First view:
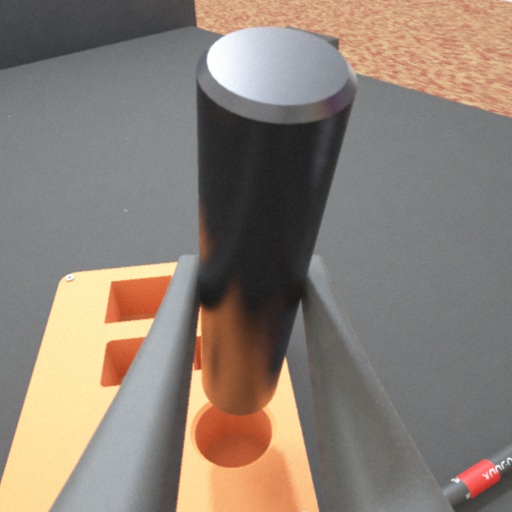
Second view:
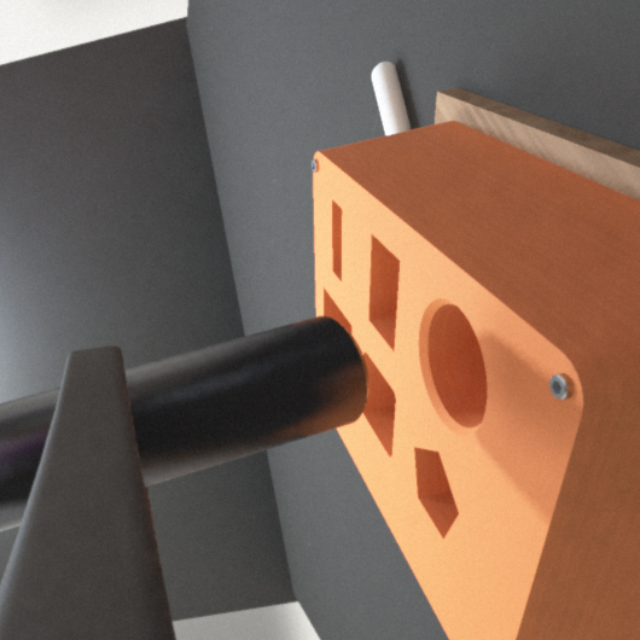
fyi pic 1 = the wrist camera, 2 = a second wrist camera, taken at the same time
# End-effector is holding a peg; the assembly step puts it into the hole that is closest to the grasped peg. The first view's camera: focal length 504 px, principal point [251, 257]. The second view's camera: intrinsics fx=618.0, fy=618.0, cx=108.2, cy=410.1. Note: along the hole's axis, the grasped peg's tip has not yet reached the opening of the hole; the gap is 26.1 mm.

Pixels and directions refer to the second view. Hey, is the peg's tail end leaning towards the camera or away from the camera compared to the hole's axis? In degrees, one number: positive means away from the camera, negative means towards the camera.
-15

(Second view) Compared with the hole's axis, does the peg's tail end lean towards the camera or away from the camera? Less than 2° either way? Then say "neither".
towards

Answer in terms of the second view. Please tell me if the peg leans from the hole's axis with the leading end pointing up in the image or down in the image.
up

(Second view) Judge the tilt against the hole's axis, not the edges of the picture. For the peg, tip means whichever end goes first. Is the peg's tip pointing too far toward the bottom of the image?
No

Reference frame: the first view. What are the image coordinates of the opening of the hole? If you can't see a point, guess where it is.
[233, 428]

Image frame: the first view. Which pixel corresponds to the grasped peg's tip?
[239, 380]

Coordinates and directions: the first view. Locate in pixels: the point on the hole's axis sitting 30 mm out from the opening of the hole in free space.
[228, 381]

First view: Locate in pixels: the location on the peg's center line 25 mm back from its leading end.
[243, 349]

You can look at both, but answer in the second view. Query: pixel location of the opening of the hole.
[449, 367]

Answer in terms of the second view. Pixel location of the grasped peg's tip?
[339, 368]

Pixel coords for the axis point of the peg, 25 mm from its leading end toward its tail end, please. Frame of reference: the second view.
[248, 394]

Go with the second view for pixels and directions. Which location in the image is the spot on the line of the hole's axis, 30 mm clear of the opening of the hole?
[327, 391]

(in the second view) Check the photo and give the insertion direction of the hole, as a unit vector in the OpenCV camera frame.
[0.98, -0.19, -0.10]

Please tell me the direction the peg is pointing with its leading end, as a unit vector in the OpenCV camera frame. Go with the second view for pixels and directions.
[0.95, -0.27, 0.15]

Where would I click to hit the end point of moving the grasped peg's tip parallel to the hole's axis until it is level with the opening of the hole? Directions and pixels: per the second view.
[445, 347]

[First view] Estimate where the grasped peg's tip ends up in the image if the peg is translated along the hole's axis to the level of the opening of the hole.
[243, 421]

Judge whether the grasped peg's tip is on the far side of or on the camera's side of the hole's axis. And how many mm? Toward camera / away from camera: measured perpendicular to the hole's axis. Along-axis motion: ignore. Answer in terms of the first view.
2.8 mm to the far side

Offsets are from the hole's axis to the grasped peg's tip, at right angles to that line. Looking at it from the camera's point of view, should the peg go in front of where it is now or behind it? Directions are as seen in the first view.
front
